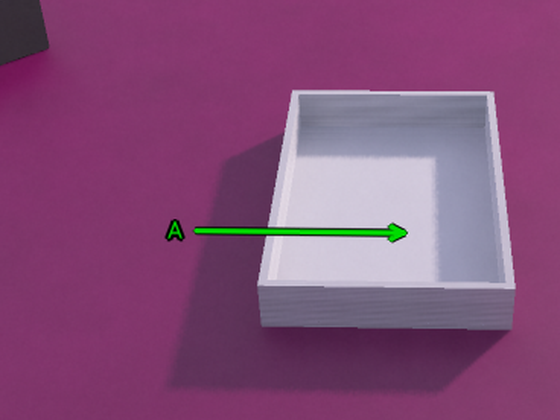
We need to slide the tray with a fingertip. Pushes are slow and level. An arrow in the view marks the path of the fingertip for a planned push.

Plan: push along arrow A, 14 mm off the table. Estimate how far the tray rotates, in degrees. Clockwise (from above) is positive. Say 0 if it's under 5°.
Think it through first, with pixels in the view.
The push goes from (196, 230) to (403, 232).
In the view, it goes mostly right.
The center of mass is at (389, 204). Projected to the push's height, it's at (389, 193).
The push's line passes below the center of mass.
Pushing right, below the center of mass, turns it counterclockwise.
Answer: -32
